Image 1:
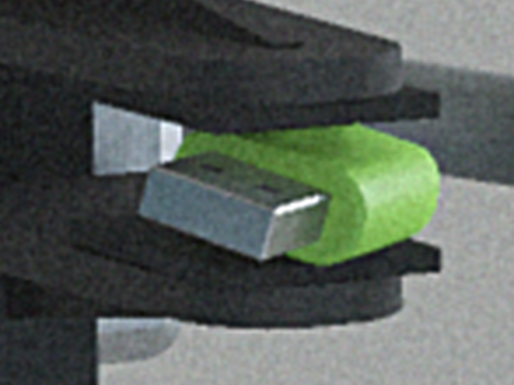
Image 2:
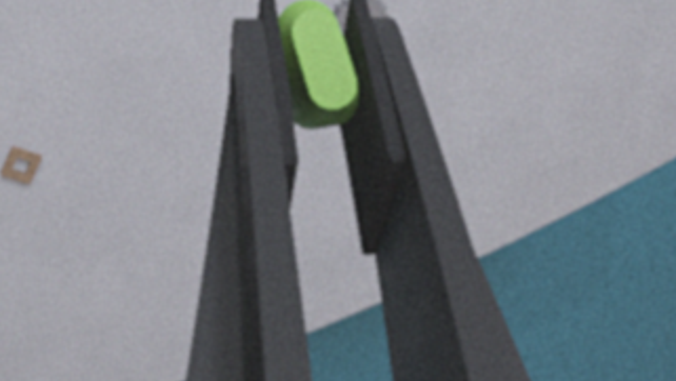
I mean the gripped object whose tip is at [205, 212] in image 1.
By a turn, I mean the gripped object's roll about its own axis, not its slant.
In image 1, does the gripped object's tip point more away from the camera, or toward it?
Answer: toward
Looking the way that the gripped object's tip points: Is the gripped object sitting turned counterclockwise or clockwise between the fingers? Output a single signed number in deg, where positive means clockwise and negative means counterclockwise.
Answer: -16
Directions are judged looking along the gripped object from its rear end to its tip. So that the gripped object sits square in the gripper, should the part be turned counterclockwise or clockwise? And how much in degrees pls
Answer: 16° clockwise
